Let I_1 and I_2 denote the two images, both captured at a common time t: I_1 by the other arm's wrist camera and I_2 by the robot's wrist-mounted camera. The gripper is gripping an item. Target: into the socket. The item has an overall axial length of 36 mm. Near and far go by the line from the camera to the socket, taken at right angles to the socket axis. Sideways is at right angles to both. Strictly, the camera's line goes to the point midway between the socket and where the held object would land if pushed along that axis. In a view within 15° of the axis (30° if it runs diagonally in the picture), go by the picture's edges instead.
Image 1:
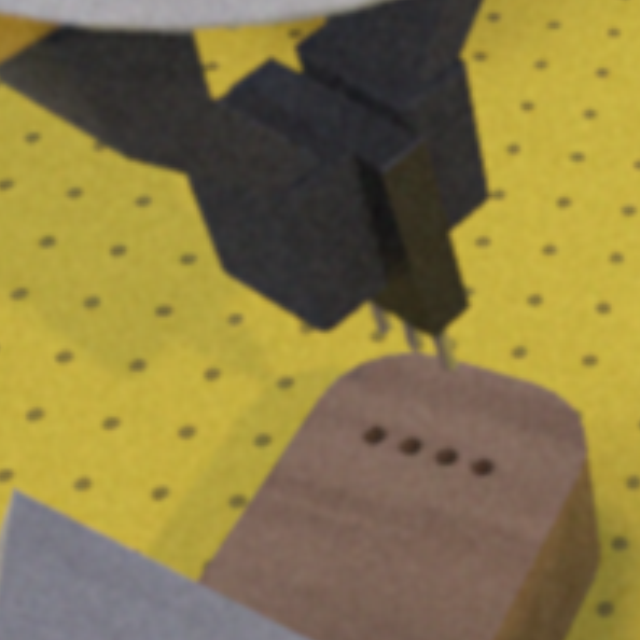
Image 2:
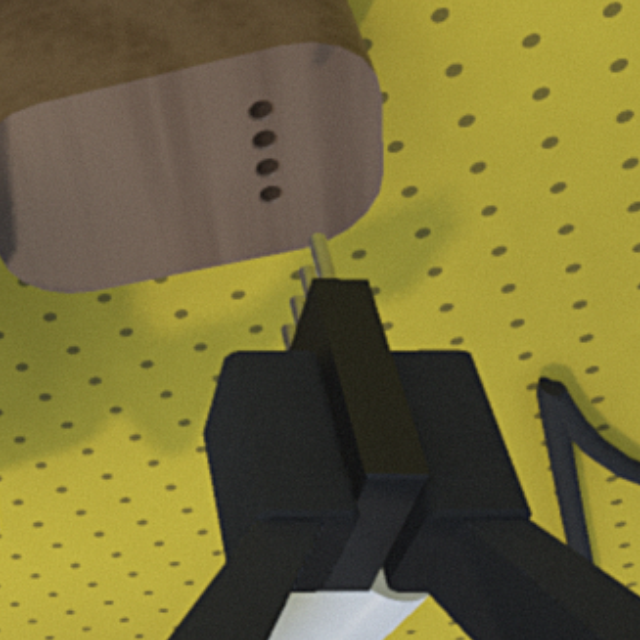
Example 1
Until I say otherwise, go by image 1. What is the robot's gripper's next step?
Tilt the item's tail end 2 deg right, pivoting on its tip. Roll it 17 deg counterclockwise, as seen from its tail end. Then guide it straight in.
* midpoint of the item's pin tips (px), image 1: (400, 335)
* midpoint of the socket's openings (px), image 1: (428, 450)
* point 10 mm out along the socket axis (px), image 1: (416, 404)
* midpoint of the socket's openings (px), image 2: (266, 154)
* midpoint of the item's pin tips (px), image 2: (302, 285)
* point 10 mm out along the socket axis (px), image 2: (280, 205)
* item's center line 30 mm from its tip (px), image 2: (355, 488)
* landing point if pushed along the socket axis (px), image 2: (266, 156)
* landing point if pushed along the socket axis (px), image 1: (431, 450)
